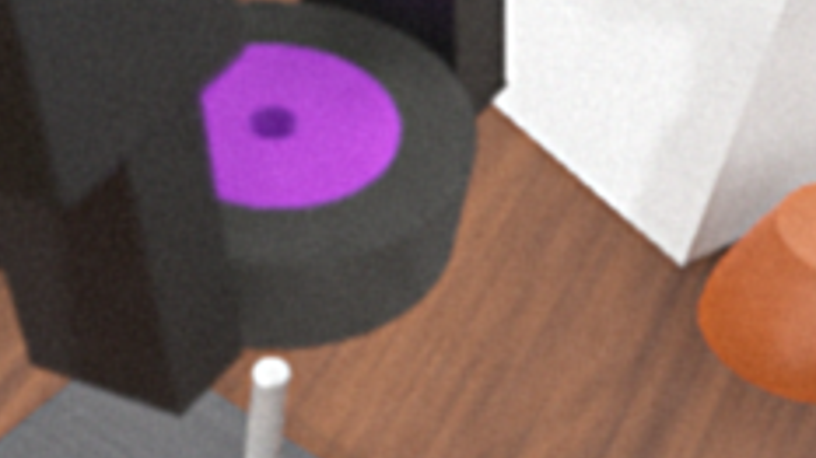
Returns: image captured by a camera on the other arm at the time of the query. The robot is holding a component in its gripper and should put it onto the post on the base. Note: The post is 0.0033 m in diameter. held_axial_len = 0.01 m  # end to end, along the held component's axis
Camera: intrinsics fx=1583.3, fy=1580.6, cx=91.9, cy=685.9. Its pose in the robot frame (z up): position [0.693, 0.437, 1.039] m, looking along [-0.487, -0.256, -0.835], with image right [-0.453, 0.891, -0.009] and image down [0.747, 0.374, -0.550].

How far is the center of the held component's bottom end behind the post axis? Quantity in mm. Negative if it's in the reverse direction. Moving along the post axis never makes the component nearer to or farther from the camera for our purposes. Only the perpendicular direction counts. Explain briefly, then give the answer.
Bottom at [263, 220], post at [272, 369]
Gap along the axis ≈ 19.7 mm
Pushed straight on, it lands at [246, 384]
Its miss has a component of 17.4 px toward the viewer
Scale that way ≈ 7.6 px/mm
Offset = 17.4 / 7.6 = 2.3 mm
Answer: -2.3
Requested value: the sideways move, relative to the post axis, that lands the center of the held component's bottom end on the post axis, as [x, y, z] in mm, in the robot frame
[-2.9, 1.4, 0.0]
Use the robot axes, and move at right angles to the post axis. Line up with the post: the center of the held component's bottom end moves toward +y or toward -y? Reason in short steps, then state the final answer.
Move to the right ≈ 2.3 mm, along [-0.33, 0.95, 0.00]
Move away from the viewer ≈ 2.3 mm, along [-0.95, -0.33, 0.00]
y: 2.3 × 0.95 + 2.3 × -0.33 = 1.4 mm
Answer: +y
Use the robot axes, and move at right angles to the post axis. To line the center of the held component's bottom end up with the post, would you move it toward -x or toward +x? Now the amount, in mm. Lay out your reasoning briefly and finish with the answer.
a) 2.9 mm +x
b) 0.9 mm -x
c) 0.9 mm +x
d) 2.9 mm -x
Move to the right ≈ 2.3 mm, along [-0.33, 0.95, 0.00]
Move away from the viewer ≈ 2.3 mm, along [-0.95, -0.33, 0.00]
x: 2.3 × -0.33 + 2.3 × -0.95 = -2.9 mm
Answer: d
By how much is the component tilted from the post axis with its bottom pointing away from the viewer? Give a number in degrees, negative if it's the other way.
1
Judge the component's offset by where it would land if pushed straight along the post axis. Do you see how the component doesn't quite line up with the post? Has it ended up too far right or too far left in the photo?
It's ended up too far left.
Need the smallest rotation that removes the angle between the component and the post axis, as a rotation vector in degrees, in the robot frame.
[0, -1, 0]
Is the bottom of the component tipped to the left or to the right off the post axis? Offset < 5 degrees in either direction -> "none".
none
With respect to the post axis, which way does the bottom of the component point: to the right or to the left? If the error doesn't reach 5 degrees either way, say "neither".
neither
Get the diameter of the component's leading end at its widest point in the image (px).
381
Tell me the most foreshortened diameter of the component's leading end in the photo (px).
258
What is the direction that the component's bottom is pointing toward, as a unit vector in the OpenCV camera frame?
[0.01, 0.54, 0.84]
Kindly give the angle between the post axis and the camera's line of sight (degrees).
45
